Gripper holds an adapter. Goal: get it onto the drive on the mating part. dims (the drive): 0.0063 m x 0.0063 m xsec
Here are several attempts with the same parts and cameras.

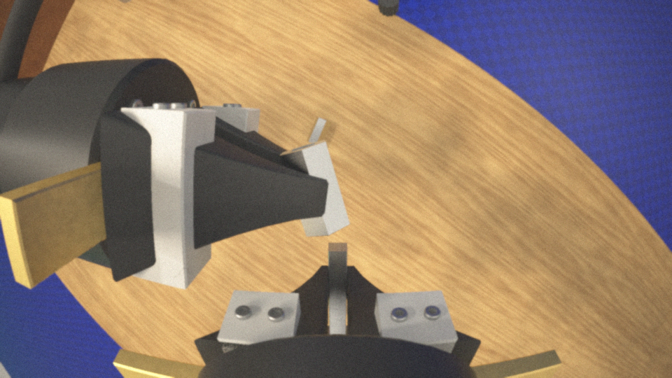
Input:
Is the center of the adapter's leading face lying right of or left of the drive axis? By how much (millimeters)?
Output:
Left, 3 mm

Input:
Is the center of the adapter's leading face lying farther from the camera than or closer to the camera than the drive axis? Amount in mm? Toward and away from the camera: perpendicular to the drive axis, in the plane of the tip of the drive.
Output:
Closer, 8 mm

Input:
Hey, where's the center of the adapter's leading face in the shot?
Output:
[327, 226]

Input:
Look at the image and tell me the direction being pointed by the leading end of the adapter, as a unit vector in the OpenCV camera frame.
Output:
[0.28, 0.93, 0.23]

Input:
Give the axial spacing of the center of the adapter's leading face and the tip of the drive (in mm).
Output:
11 mm

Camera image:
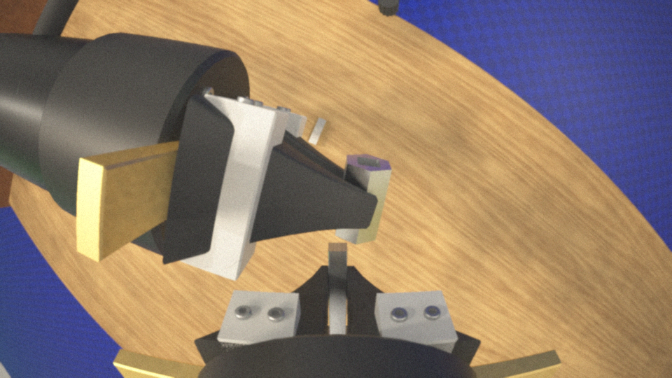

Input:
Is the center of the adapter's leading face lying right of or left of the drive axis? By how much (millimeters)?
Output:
Right, 6 mm

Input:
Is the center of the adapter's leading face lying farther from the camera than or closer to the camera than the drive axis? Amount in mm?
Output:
0 mm

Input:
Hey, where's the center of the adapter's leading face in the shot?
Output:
[354, 232]

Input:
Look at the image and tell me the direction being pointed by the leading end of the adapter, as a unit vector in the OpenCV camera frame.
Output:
[-0.14, 0.90, 0.42]

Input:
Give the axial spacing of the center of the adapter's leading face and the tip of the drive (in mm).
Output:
5 mm

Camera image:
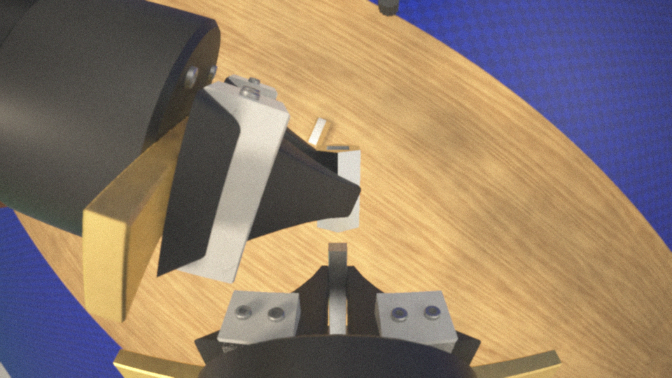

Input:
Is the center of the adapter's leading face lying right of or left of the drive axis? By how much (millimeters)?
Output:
0 mm

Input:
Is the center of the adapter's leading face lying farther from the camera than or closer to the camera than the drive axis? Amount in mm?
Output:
0 mm

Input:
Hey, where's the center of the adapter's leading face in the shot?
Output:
[338, 223]

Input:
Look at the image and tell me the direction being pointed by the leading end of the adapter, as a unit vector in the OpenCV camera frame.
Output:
[0.00, 0.95, 0.30]

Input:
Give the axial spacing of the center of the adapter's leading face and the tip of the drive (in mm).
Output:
9 mm

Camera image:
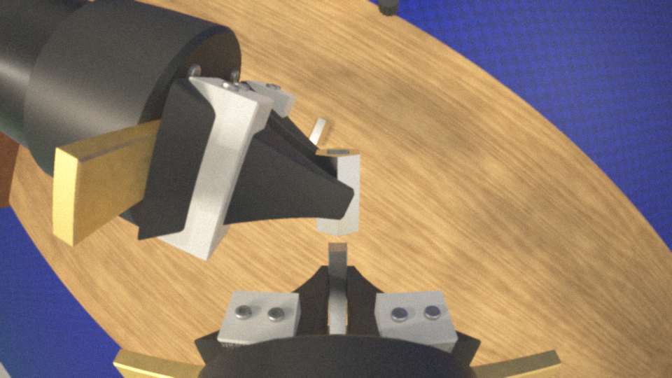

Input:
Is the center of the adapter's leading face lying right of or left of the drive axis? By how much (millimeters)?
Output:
0 mm

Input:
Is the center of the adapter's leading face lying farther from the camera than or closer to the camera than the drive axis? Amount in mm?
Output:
0 mm

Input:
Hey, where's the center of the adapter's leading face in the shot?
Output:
[337, 226]

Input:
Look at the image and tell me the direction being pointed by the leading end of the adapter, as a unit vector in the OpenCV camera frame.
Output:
[0.00, 0.95, 0.30]

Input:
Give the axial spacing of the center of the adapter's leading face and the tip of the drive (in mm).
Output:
7 mm

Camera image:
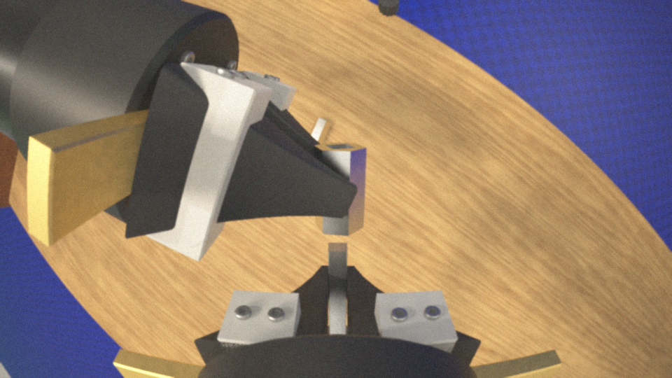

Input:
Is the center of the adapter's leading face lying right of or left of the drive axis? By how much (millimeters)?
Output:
0 mm

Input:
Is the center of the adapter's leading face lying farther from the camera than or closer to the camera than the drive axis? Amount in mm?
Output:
Closer, 5 mm

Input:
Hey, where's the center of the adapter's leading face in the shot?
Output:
[339, 226]

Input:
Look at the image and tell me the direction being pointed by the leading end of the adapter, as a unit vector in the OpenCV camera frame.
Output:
[-0.01, 0.95, 0.31]

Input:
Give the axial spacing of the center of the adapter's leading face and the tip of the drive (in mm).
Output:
10 mm

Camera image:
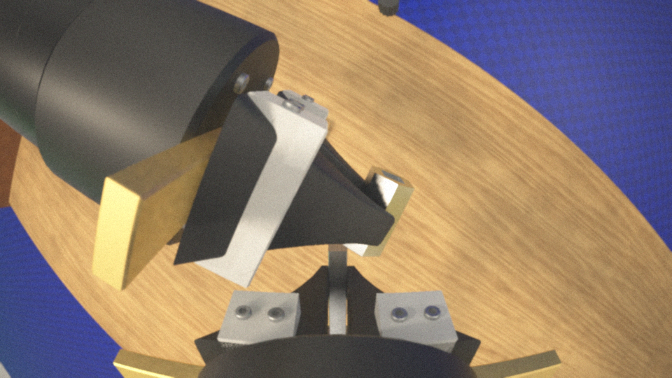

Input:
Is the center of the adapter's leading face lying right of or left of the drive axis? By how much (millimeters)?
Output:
Right, 7 mm

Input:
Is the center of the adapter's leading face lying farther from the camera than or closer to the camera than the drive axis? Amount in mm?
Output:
Closer, 4 mm

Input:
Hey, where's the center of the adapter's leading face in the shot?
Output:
[359, 245]

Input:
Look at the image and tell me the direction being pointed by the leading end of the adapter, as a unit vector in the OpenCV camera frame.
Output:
[-0.38, 0.88, 0.30]

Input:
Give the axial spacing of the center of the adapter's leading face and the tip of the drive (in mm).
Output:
3 mm

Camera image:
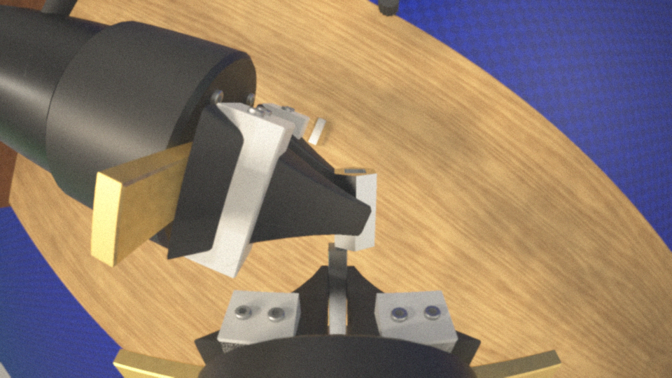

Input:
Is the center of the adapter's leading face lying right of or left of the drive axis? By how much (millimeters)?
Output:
Right, 5 mm

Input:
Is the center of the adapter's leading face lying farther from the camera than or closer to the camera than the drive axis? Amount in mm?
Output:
Farther, 2 mm

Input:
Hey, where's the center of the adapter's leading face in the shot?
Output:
[354, 242]

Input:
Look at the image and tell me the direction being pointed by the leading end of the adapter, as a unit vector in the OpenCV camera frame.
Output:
[0.00, 0.97, 0.25]

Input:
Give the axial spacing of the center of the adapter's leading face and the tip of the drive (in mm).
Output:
1 mm
